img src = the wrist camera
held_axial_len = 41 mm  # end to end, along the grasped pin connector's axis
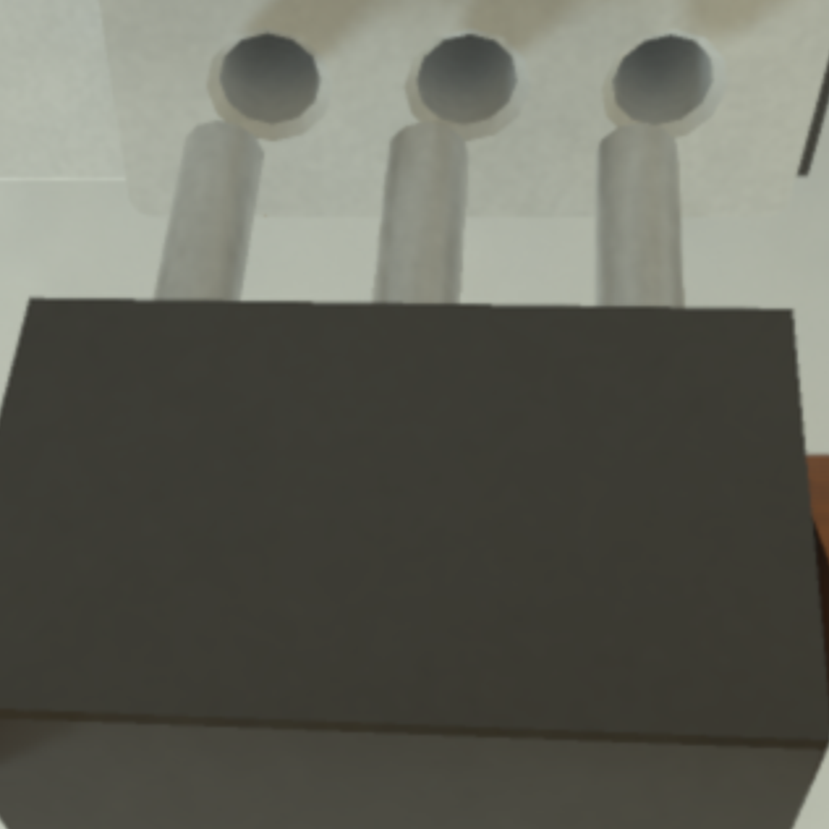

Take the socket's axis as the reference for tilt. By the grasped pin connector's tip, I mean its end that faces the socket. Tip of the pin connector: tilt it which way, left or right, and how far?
5° to the left
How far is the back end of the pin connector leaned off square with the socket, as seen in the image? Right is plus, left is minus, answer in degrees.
-5°
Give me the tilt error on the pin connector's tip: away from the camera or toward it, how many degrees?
Toward the camera, 5°
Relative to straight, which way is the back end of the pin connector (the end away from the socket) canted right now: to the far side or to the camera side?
Far side
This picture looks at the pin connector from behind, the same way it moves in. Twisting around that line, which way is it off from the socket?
Counterclockwise.
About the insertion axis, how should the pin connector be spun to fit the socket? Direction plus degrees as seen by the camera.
CW 4°
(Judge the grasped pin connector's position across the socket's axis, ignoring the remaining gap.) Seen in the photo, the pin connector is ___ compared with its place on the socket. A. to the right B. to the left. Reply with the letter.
B
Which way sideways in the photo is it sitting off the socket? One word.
left
